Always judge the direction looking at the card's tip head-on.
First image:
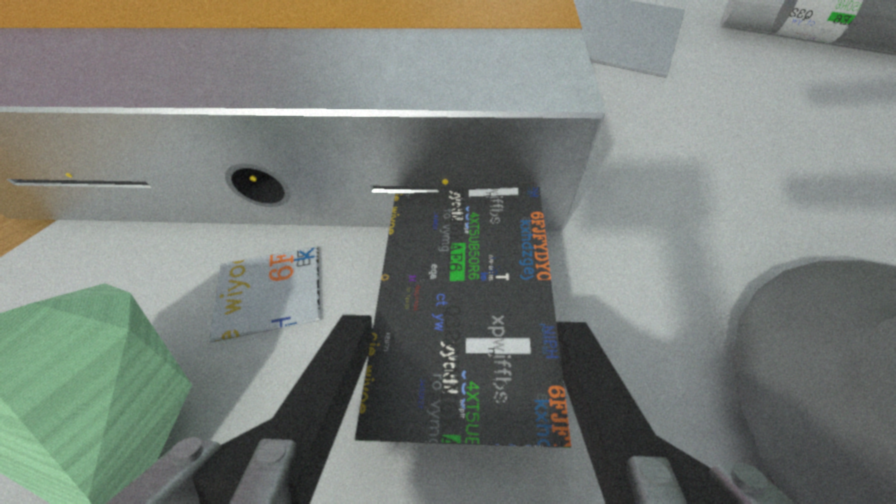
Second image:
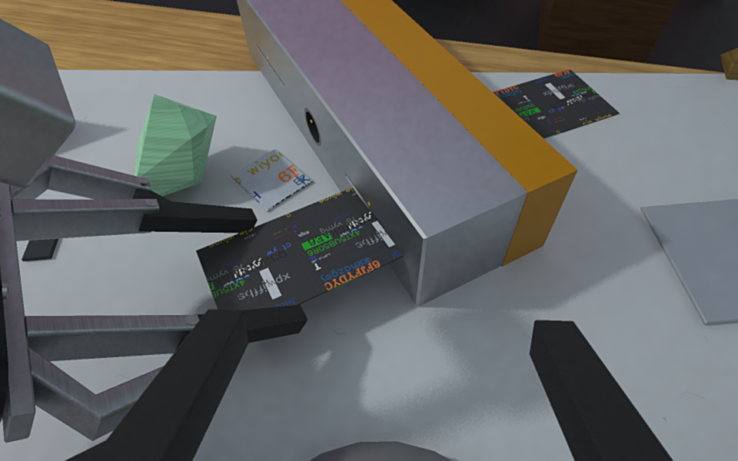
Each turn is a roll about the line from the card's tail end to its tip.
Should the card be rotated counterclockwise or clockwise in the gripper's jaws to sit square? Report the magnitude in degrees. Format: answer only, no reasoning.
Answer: Counterclockwise, 4.9°

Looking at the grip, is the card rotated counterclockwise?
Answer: No
